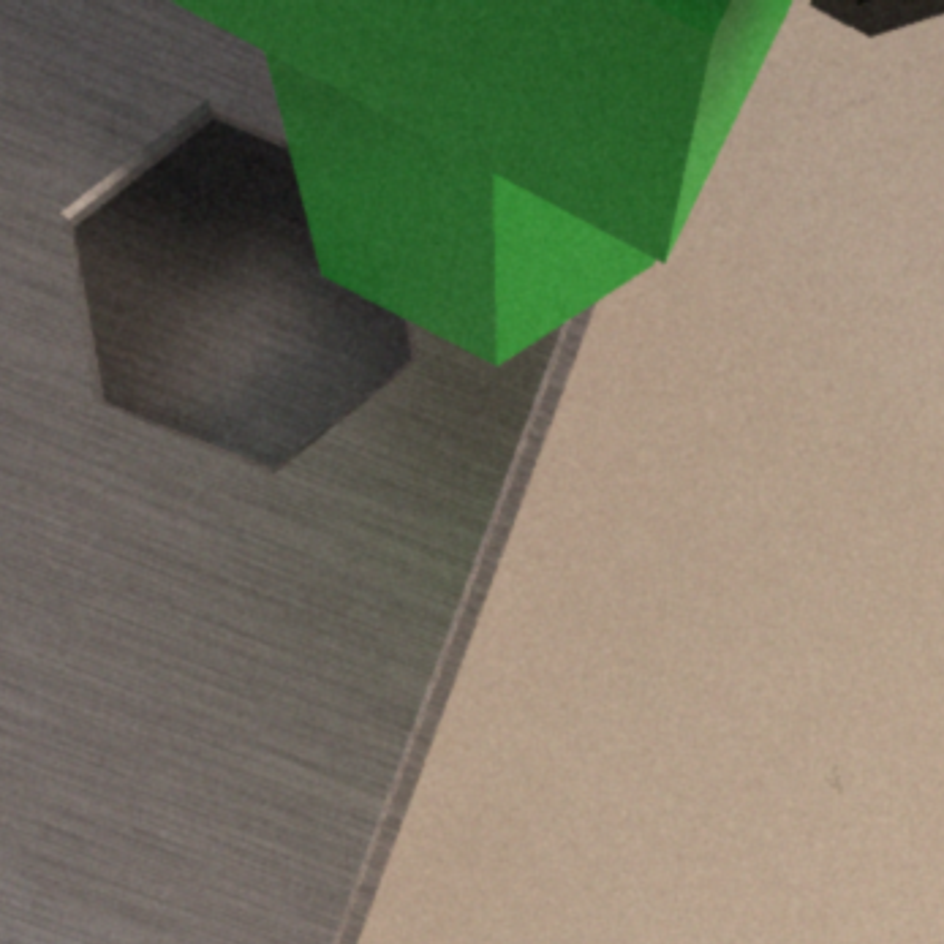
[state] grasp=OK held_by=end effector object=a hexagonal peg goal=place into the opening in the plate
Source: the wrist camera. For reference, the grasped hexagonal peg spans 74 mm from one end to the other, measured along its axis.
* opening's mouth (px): [241, 287]
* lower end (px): [482, 173]
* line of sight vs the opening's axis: 23°
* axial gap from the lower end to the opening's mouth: 0.0192 m
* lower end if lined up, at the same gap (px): [203, 188]
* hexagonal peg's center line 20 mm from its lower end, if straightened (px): [477, 35]
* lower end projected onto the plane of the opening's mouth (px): [485, 272]

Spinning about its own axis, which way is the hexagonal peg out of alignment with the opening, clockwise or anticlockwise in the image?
It's out clockwise.

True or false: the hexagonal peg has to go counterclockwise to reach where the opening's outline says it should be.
True.

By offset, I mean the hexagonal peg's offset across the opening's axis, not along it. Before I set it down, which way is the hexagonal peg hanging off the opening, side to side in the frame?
Right
